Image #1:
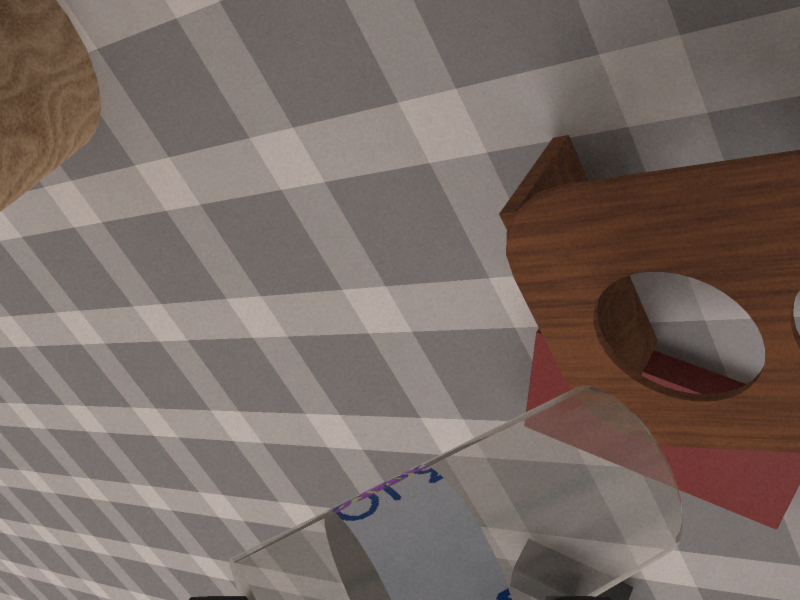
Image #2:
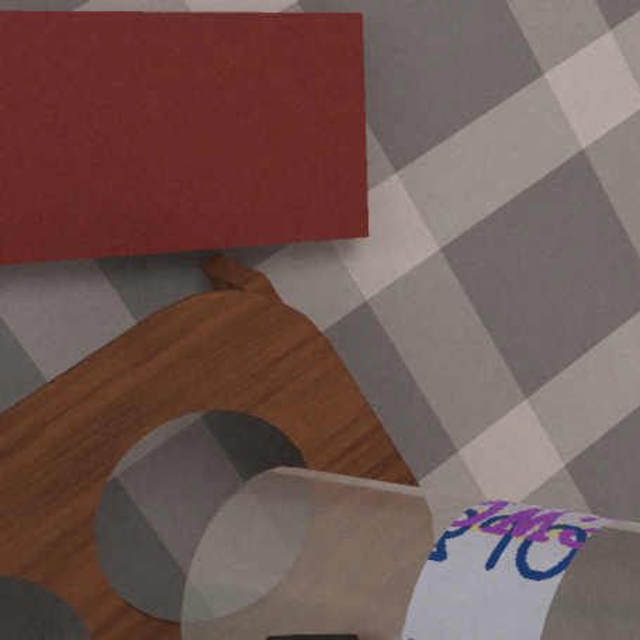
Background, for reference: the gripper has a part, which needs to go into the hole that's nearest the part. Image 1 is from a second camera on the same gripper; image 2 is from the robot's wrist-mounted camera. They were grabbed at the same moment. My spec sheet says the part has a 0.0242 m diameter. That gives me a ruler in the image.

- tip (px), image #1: (625, 466)
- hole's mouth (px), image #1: (675, 339)
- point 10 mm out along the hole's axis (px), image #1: (654, 386)
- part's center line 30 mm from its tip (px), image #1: (430, 571)
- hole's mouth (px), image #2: (209, 518)
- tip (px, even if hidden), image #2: (262, 587)
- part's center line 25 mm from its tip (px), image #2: (473, 634)
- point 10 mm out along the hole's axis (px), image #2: (232, 544)
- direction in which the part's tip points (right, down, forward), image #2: [-0.87, -0.04, 0.49]
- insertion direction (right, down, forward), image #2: [-0.48, -0.09, 0.87]
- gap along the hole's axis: 25 mm
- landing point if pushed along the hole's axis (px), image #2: (201, 517)
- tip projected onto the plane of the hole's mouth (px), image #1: (681, 342)

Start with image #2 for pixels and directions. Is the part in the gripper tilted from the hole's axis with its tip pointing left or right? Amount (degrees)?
left, 32°

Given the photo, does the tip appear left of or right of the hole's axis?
left

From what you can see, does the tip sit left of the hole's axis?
yes

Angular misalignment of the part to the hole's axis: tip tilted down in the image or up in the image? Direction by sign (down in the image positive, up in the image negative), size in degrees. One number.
1

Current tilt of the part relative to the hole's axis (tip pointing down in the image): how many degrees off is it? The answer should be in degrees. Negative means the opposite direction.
1

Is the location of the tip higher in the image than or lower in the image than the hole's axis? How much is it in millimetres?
0 mm
